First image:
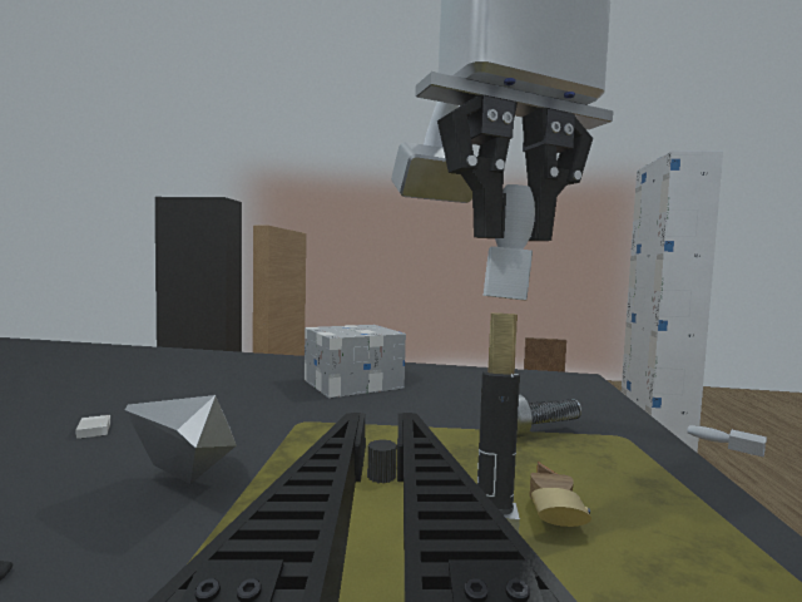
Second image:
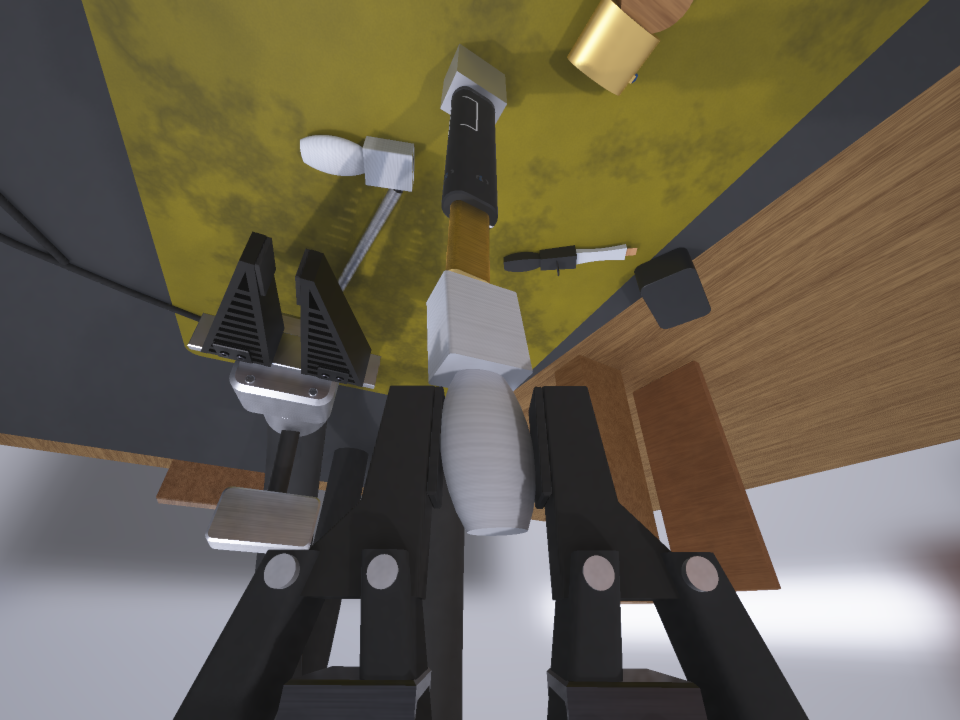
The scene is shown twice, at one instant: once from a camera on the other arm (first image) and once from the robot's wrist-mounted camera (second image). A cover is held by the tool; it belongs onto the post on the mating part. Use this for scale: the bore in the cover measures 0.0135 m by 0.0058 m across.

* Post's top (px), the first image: (504, 313)
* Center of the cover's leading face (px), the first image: (504, 298)
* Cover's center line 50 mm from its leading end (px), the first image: (516, 198)
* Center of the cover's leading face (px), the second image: (471, 297)
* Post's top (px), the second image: (467, 281)
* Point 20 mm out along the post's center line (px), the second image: (465, 340)
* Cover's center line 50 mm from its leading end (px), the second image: (494, 495)
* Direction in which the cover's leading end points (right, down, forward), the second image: [-0.09, -0.82, 0.57]
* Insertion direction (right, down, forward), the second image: [0.01, -0.83, 0.55]
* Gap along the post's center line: 7.7 mm
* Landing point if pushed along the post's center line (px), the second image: (472, 276)
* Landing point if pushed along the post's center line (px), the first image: (503, 313)

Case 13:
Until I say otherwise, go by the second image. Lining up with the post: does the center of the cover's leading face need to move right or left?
Left

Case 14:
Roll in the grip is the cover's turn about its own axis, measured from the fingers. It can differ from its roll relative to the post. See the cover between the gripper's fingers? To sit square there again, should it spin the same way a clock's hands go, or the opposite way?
It should spin the opposite way to a clock's hands, by 28°.

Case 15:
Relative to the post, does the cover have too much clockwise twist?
No.

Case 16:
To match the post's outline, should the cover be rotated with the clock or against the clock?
with

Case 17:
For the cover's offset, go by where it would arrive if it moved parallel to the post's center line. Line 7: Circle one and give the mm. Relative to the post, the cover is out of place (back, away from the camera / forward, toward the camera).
Forward, toward the camera, 2.1 mm

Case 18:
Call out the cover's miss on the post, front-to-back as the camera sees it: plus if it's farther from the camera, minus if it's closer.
-2.1 mm

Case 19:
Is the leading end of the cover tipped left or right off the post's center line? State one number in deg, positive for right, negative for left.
-6

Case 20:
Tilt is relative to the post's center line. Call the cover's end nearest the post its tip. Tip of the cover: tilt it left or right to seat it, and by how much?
Right by 6°

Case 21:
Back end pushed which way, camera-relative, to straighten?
Away from the camera.

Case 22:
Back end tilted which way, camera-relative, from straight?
Toward the camera.
